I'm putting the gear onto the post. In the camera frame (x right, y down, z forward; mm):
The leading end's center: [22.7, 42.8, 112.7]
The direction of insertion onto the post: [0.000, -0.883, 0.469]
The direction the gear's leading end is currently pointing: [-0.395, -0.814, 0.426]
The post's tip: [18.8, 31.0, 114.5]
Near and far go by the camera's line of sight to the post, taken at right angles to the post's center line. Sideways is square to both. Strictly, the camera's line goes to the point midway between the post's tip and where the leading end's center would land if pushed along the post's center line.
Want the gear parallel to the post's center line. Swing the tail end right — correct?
no

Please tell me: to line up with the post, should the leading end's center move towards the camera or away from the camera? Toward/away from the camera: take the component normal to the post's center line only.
towards

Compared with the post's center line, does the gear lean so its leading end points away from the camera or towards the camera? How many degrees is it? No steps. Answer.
towards, 4.6 degrees

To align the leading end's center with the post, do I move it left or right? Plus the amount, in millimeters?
left, 3 mm
